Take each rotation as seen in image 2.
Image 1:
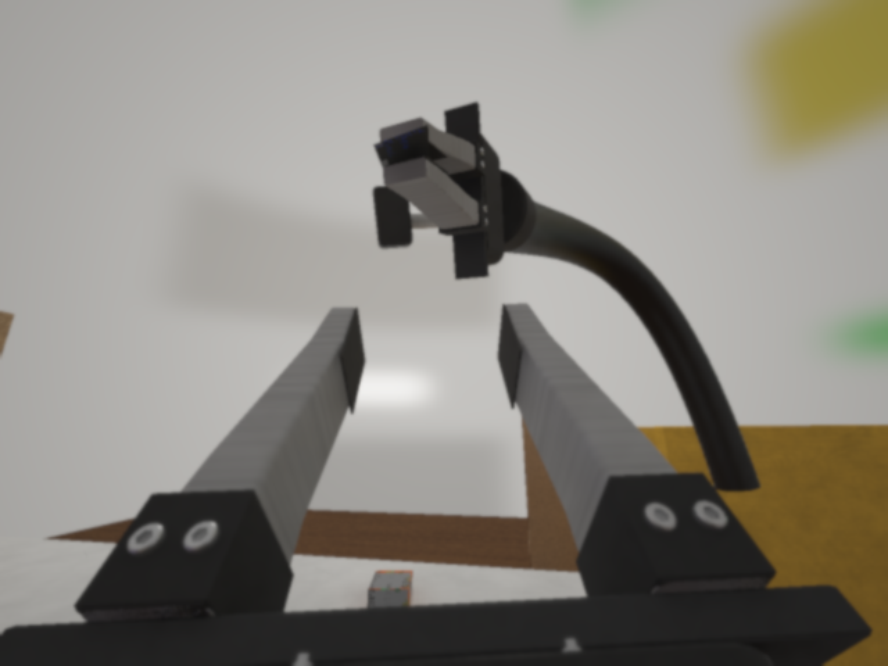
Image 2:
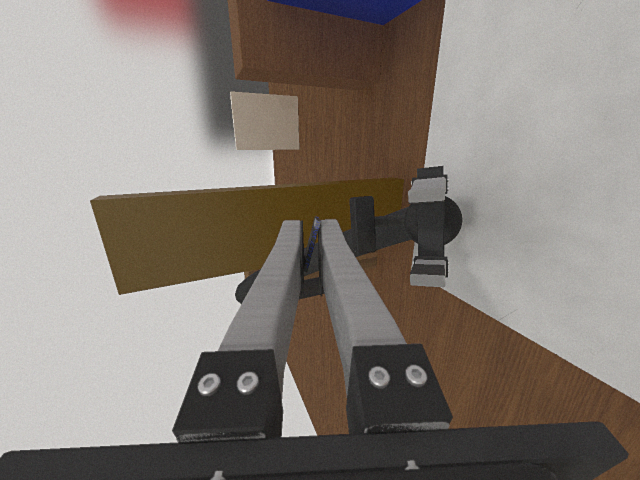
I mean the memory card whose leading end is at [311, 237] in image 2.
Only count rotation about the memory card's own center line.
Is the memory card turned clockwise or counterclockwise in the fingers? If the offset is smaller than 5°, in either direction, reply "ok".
Clockwise
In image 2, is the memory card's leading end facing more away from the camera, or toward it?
Away
